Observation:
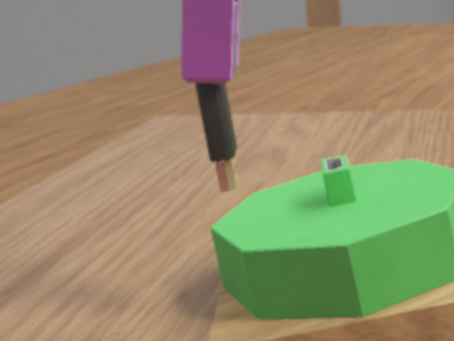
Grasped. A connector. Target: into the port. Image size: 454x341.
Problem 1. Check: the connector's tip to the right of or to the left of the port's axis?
left
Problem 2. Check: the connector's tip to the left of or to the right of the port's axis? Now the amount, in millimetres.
33.0 mm left
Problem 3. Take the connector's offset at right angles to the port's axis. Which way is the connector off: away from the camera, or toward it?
toward
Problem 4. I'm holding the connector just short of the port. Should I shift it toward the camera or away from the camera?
I should shift it away from the camera.
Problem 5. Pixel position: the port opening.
(334, 163)
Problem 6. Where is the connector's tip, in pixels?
(230, 185)
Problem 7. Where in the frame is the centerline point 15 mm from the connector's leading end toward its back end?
(220, 135)
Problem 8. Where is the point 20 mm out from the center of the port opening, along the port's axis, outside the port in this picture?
(321, 104)
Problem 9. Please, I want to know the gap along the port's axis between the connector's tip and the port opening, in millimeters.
7.6
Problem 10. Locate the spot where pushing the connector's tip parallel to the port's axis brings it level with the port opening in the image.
(235, 210)
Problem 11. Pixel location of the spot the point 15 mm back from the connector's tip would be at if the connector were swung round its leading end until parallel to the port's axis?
(218, 135)
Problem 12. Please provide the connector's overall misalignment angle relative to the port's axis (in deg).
2
